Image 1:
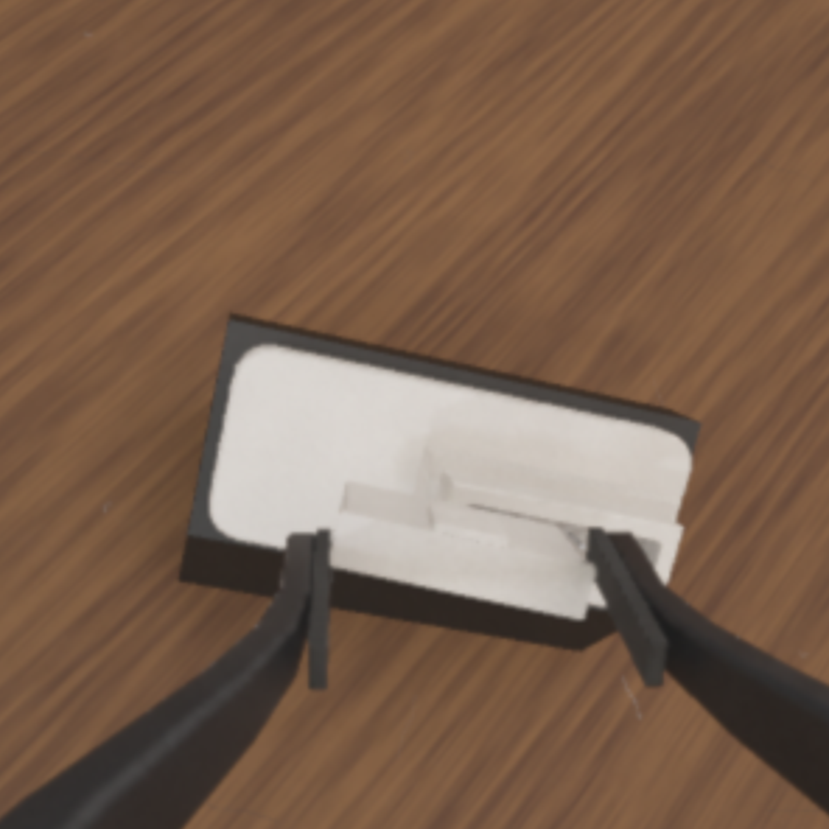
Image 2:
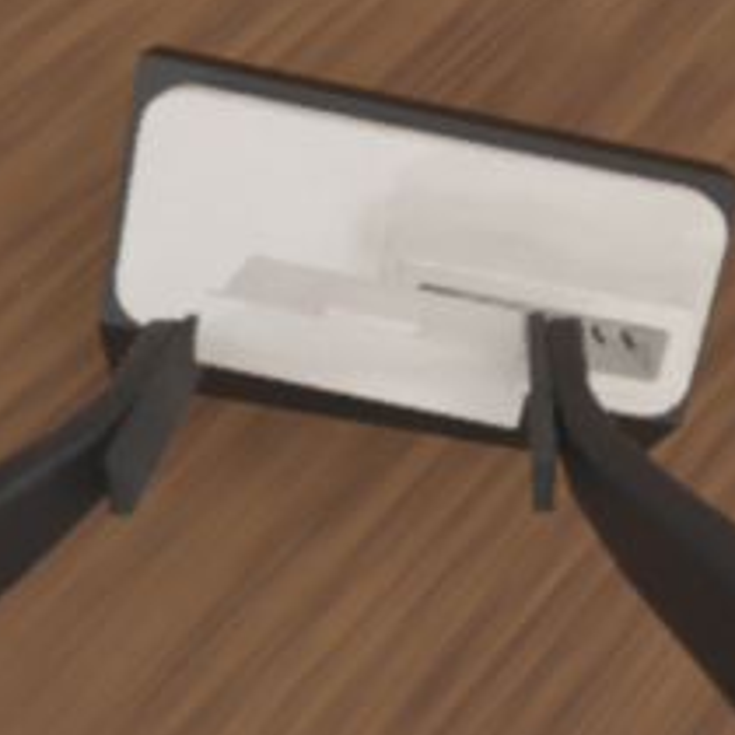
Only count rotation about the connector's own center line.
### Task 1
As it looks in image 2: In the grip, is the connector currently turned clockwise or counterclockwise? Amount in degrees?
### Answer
Clockwise, 13 degrees
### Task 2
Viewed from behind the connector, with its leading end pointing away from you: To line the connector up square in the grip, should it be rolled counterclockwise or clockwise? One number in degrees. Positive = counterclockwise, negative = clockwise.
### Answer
13
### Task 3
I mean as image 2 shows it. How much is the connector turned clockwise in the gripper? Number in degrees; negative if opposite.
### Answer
13
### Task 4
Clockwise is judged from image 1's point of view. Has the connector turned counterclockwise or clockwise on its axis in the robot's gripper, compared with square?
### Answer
Clockwise
